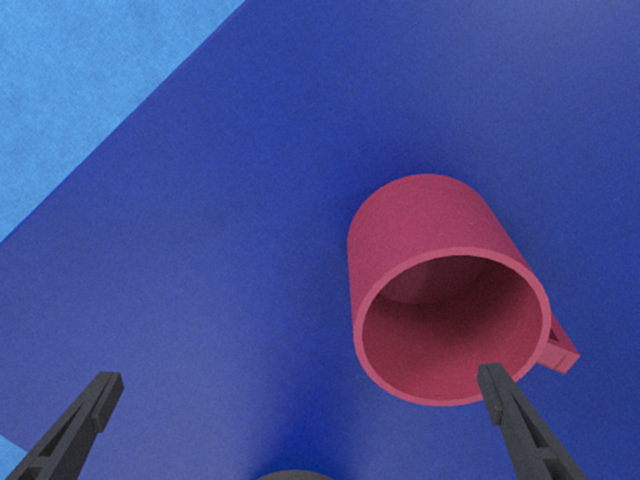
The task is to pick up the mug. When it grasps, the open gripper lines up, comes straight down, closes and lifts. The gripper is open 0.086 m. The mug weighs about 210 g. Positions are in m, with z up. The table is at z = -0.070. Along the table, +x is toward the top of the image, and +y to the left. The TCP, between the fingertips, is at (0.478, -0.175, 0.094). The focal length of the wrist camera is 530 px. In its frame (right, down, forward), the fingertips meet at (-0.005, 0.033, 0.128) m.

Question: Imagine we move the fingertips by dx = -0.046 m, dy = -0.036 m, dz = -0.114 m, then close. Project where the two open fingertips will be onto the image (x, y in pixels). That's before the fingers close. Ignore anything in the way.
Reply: (298, 288) and (480, 284)

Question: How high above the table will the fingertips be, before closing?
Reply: 0.050 m

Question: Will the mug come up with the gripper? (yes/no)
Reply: yes

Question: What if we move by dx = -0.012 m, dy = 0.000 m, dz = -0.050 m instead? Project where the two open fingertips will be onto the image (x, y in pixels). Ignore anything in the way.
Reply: (179, 305) and (434, 298)

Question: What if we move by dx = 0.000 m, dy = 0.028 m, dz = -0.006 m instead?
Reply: (19, 362) and (357, 354)

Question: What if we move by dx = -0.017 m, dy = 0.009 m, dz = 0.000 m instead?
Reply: (98, 429) and (431, 423)

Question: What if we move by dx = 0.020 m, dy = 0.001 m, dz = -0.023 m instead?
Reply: (135, 261) and (459, 252)

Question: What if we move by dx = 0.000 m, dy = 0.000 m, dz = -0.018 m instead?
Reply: (144, 335) and (460, 327)

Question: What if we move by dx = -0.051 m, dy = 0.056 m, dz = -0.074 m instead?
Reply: (71, 349) and (278, 344)

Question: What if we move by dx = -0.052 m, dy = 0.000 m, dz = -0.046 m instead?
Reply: (190, 401) and (425, 396)

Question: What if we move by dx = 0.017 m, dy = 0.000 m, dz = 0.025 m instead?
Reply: (61, 402) and (524, 393)
